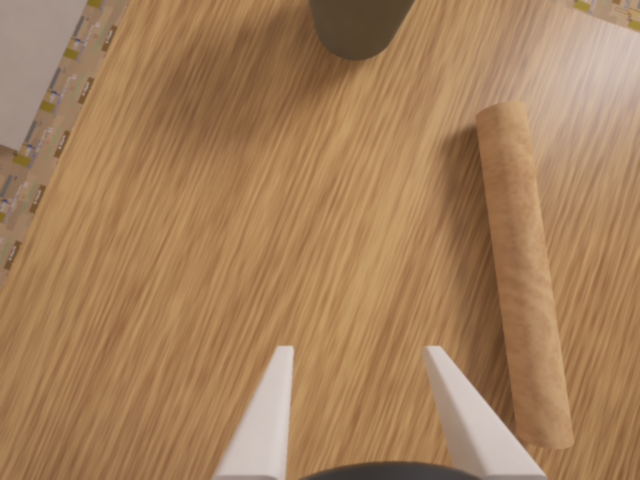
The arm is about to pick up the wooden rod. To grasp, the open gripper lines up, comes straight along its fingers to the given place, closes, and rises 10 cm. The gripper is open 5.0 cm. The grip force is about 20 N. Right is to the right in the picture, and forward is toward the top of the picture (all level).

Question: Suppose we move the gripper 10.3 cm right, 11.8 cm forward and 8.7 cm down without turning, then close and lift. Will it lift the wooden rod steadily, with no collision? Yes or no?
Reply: Yes

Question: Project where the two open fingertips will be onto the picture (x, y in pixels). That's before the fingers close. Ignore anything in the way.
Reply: (458, 136) and (532, 137)

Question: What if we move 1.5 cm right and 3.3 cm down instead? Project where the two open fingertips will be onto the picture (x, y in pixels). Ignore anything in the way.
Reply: (329, 332) and (432, 332)

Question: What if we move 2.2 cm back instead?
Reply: (292, 408) and (423, 408)

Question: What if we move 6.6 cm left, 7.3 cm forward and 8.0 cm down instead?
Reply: (199, 201) and (278, 201)

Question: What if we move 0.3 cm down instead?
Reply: (293, 348) and (420, 348)

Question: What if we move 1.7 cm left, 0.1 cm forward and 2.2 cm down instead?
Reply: (259, 336) and (370, 336)

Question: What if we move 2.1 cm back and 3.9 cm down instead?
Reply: (298, 374) and (399, 374)

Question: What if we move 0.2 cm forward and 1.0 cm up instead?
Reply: (291, 350) and (431, 350)
